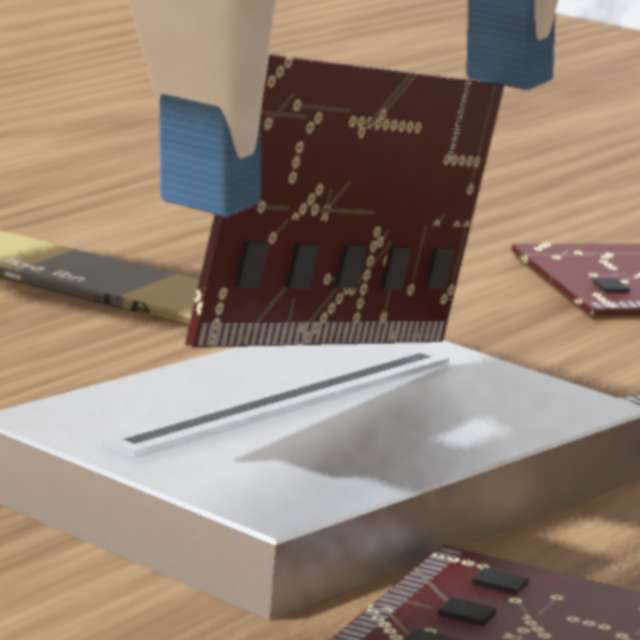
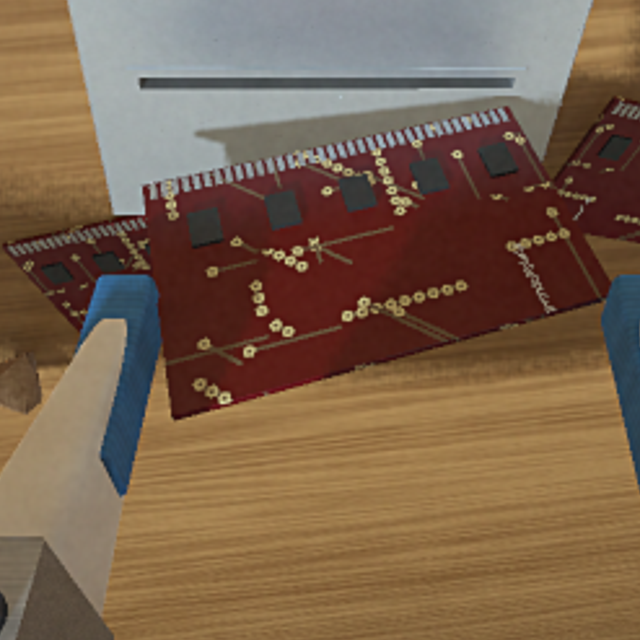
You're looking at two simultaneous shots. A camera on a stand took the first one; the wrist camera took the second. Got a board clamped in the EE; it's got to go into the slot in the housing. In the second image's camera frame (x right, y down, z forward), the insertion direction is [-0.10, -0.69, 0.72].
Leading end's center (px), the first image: (322,344)
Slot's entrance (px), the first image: (286,395)
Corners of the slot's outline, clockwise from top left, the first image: (123,438), (419,352), (431,357), (136,443)
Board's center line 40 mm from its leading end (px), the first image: (377,108)
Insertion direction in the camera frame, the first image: [-0.09, 0.96, 0.28]
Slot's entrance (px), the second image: (331,83)
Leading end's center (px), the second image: (333,145)
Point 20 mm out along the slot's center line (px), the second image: (337,155)
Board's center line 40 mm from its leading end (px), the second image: (395,318)
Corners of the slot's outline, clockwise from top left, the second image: (140,78), (513,78), (510,88), (141,89)
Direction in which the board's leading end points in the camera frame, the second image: [-0.29, -0.69, 0.67]
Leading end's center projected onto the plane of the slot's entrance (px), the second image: (330,108)
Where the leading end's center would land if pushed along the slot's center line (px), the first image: (316,406)
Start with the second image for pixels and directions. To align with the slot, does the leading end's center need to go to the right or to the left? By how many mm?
Right, 1 mm
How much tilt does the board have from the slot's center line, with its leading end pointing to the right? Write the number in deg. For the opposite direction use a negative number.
-11
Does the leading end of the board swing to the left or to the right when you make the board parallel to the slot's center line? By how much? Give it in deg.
Right, 11 degrees
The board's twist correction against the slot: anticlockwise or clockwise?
The twist correction is clockwise.
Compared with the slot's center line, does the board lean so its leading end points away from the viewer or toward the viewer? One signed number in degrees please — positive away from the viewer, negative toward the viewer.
-2
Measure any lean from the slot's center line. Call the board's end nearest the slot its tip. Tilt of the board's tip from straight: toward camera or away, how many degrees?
Toward, 2°
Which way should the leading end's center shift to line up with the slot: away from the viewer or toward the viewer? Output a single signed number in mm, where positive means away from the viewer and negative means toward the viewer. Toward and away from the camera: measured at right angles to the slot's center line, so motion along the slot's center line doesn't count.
-7
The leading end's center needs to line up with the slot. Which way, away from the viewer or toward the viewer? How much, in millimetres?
Toward, 7 mm
